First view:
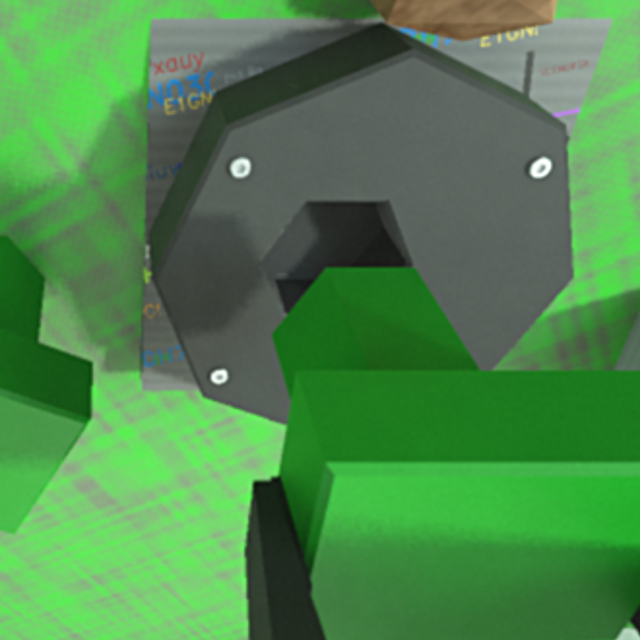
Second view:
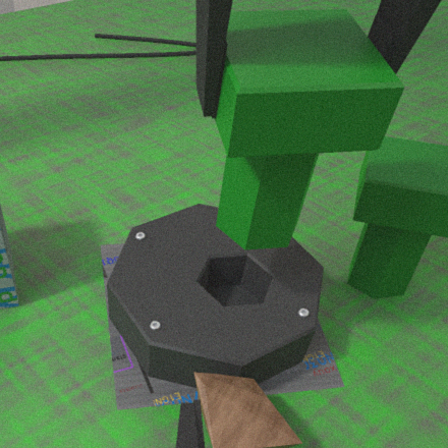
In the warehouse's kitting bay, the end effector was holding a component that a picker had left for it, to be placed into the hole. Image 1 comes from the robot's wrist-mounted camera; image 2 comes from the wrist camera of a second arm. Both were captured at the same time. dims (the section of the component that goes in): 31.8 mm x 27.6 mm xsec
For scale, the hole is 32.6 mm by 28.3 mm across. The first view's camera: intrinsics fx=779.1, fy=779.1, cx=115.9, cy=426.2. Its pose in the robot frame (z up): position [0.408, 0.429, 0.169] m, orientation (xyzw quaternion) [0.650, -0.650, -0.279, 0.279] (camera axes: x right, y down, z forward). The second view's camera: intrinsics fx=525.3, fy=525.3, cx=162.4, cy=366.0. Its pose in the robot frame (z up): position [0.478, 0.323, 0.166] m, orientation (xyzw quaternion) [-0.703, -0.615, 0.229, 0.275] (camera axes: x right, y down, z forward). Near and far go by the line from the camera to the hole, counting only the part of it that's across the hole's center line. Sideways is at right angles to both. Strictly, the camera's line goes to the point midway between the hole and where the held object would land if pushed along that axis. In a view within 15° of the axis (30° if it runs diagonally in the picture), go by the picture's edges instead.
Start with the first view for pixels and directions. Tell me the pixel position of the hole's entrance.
(334,265)

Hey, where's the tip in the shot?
(354,332)

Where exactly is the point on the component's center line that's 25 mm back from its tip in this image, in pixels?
(391,414)

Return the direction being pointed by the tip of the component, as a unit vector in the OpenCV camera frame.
[0.00, -0.63, 0.78]

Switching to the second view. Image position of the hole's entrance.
(236,278)

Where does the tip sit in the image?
(257,224)

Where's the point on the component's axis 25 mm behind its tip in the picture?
(270,165)

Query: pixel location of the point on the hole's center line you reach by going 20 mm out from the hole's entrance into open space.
(244,242)

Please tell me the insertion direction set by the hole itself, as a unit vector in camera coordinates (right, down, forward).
[-0.03, 0.57, 0.82]

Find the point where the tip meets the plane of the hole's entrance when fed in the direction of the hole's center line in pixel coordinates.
(244,280)

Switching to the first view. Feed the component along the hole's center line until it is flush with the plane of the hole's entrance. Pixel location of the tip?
(321,258)

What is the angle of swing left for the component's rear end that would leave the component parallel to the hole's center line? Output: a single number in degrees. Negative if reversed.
0

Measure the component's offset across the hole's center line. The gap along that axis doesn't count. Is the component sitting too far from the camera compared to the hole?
No

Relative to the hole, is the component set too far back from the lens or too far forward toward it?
Too far forward toward the lens, 2.9 mm.

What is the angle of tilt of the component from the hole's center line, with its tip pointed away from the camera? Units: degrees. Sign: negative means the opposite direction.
0

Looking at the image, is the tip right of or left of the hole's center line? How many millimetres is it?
1.7 mm left

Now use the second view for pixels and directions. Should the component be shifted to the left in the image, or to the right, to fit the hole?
It should be shifted to the left.

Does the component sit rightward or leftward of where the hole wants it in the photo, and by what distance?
Rightward, 3.4 mm
